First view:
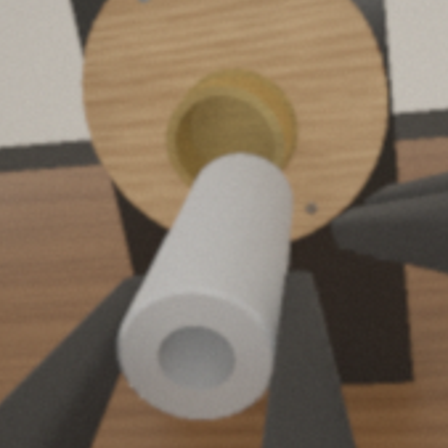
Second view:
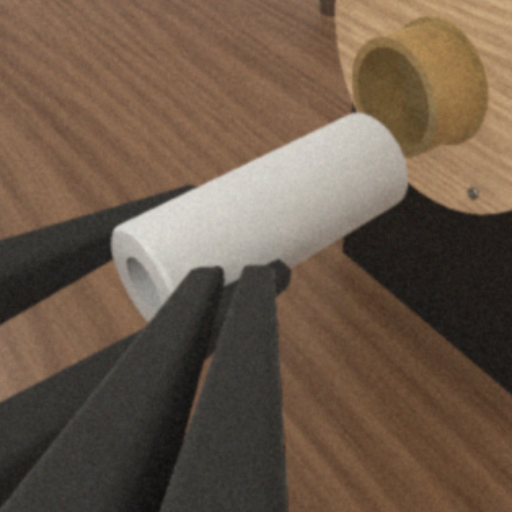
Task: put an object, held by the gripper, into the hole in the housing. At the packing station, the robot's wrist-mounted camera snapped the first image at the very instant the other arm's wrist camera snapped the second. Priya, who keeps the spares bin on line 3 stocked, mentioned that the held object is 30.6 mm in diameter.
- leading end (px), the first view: (242, 201)
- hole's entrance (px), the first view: (224, 145)
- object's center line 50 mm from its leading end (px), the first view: (218, 284)
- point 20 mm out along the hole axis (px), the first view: (209, 164)
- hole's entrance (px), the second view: (391, 98)
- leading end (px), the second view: (370, 160)
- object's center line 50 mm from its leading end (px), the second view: (237, 233)
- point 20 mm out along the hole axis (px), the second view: (340, 117)
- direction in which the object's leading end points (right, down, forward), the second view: [0.71, -0.39, 0.58]
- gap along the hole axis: 12.5 mm
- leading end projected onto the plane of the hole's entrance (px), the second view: (400, 148)
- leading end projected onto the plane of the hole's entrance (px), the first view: (250, 188)
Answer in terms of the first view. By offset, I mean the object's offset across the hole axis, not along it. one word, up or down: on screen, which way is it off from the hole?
down
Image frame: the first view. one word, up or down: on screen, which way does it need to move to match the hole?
up
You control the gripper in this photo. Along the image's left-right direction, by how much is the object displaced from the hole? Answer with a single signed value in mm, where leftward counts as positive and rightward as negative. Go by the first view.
-7.6 mm
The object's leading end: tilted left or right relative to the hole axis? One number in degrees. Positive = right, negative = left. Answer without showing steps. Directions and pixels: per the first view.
-5
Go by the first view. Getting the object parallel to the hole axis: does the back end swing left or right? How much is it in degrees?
left, 5°
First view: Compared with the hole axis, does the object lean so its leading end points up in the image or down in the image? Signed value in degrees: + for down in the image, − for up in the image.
-2
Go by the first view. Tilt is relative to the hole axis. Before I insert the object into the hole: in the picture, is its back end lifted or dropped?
Dropped
